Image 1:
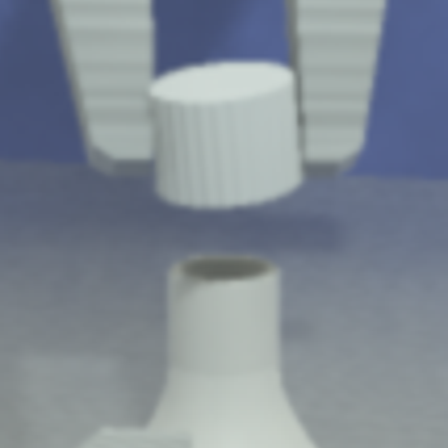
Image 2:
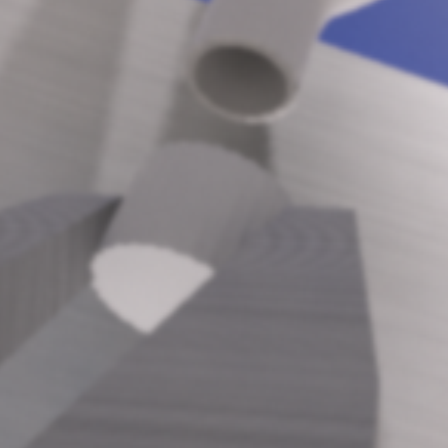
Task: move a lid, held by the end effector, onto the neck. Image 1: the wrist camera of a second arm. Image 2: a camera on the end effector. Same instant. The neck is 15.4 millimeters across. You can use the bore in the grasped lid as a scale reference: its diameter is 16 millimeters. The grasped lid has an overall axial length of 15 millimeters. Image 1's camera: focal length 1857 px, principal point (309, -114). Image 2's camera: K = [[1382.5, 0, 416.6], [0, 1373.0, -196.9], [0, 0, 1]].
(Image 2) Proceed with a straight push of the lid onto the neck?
No. Swing the lid's back end 4° right and 6° toward the camera, pivoting on its leading end. Shift the lid 2.4 mm left and 5.5 mm toward the camera. Then guide it straight on.
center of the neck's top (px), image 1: (224, 268)
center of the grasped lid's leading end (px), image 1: (230, 183)
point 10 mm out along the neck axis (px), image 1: (224, 199)
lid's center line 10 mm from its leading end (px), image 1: (223, 114)
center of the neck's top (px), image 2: (240, 81)
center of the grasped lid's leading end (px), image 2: (218, 195)
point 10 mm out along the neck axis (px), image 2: (218, 138)
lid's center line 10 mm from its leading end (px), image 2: (186, 264)
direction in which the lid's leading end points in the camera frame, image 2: [0.26, -0.60, 0.76]
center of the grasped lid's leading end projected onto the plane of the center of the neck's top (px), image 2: (247, 114)
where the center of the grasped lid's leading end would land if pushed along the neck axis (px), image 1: (230, 279)

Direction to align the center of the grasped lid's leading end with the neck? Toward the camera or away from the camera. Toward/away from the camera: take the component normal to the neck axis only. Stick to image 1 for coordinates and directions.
away

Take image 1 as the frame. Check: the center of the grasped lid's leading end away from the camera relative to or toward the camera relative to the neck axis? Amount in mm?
toward, 6.0 mm
